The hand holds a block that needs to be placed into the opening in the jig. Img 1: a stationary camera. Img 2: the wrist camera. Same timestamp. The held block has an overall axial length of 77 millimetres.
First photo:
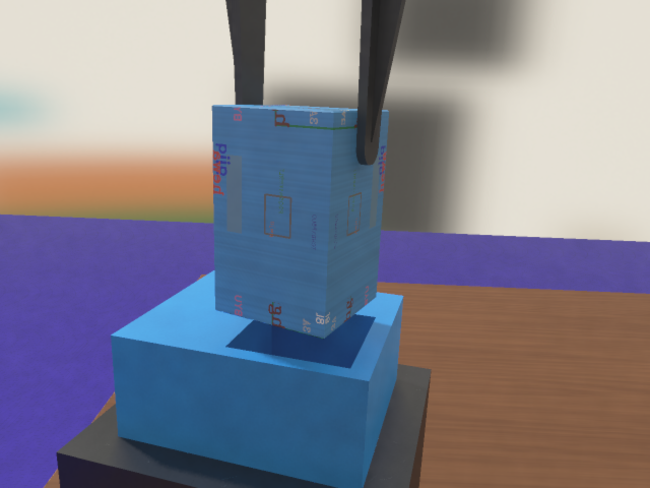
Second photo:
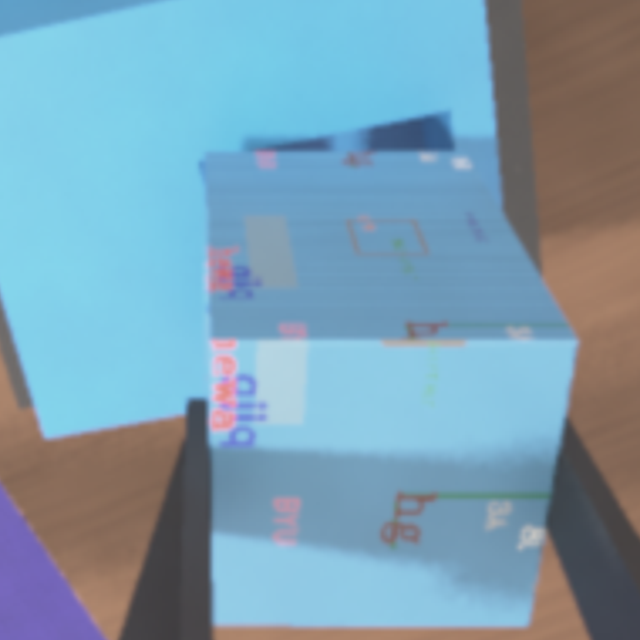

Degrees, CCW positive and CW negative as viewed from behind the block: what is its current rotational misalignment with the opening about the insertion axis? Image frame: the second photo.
-12°

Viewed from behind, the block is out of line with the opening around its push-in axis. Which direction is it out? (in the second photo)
Clockwise

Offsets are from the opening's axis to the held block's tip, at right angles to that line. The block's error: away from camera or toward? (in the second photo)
Toward the camera.

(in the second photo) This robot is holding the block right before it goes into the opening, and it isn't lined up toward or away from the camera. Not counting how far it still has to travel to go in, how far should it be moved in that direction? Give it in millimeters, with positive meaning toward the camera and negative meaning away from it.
-1.6 mm

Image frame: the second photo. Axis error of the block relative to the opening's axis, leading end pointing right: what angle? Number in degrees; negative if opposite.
0

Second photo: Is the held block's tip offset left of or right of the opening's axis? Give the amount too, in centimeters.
0.35 cm left

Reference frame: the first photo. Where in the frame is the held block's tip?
(299, 304)

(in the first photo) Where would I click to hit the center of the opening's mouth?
(306, 330)

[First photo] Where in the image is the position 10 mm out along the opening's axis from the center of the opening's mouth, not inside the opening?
(307, 308)

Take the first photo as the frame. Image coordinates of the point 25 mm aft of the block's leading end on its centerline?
(301, 244)

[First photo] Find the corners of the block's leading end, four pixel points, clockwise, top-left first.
(215, 310), (280, 277), (376, 297), (324, 339)

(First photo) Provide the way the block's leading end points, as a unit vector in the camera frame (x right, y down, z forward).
[-0.04, 0.96, 0.27]

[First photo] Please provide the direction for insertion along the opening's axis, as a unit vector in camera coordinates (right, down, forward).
[-0.04, 0.96, 0.27]

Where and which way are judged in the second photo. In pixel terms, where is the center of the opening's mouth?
(341, 251)

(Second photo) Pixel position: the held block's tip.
(327, 270)

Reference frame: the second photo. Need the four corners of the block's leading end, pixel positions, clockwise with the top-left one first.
(204, 151), (464, 150), (438, 378), (202, 378)

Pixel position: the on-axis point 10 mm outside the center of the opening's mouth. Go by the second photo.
(346, 271)

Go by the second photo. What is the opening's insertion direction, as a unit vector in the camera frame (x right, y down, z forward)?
[0.02, -0.49, 0.87]

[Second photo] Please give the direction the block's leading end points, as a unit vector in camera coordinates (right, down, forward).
[0.02, -0.49, 0.87]

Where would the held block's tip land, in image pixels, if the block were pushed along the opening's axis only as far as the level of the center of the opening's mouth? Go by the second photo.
(322, 248)

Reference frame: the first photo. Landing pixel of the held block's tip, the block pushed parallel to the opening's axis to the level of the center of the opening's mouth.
(298, 328)

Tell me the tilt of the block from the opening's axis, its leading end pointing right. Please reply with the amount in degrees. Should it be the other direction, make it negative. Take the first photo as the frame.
0

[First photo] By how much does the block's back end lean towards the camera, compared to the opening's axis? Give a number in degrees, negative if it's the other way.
0
